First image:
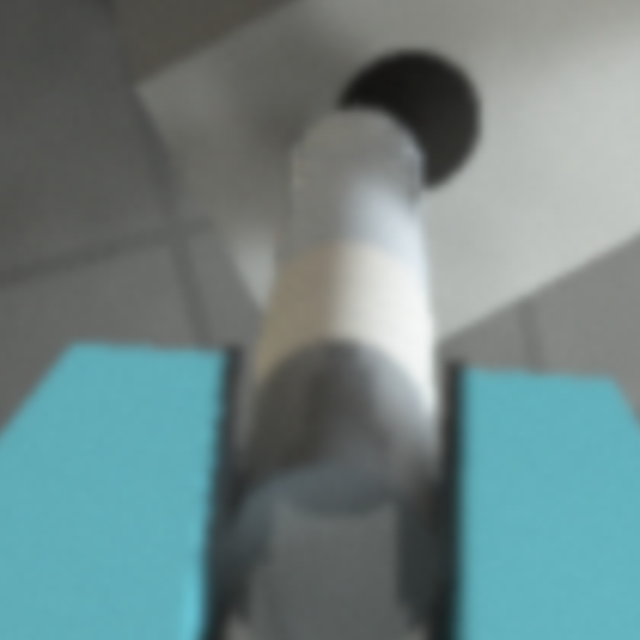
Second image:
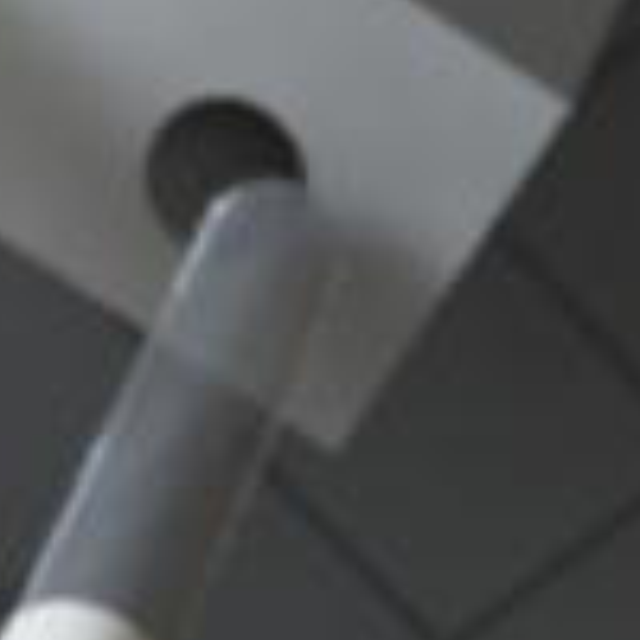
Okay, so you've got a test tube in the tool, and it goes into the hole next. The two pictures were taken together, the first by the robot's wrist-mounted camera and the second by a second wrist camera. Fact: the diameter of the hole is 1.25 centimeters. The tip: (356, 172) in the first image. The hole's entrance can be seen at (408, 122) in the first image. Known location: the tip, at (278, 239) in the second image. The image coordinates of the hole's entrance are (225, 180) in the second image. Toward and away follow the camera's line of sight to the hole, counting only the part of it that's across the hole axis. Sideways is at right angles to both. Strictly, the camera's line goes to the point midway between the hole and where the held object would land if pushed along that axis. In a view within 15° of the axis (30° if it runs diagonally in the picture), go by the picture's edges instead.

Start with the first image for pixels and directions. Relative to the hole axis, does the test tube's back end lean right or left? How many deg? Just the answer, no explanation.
5° left

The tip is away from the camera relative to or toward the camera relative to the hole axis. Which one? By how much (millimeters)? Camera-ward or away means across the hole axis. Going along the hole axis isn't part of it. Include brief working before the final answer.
The first image: tip at (356, 172), hole at (408, 122)
The second image: tip at (278, 239), hole at (225, 180)
Let g be the gap along the axis, d the offset away from the first image's camera, and s the offset to the right in the first image
s ≈ -5.6 mm
In the first image it looks 1.5 mm out along the axis: 0.34 g + 0.94 d + 0.03 s = 1.5
In the second image it looks 1.1 mm out along the axis: 0.41 g - 0.91 d + 0.03 s = 1.1
Solving: g = 3.9 mm, d = 0.4 mm
Answer: 0.4 mm away

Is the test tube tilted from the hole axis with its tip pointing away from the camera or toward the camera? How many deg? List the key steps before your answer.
If it were straight, the test tube would be seen about 20° from end-on
It's seen about 11° from end-on
Its back end leans 20 - 11 = 9° toward the camera, so its tip points away from the camera
Answer: 9° away

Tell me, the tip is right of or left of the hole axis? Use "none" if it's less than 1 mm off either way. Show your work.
Tip at (356, 172), hole at (408, 122)
Gap along the axis ≈ 3.9 mm
Pushed straight in, it lands at (349, 157)
Its miss has a component of 68.4 px left
Scale that way ≈ 12.14 px/mm
Offset = 68.4 / 12.14 = 5.6 mm
Answer: Left
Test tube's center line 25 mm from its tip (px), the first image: (351, 240)
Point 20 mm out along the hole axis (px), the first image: (450, 202)
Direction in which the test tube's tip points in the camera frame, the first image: [-0.01, -0.30, 0.95]
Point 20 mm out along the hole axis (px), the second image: (153, 282)
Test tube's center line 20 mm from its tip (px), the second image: (205, 398)
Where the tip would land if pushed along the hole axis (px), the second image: (290, 219)
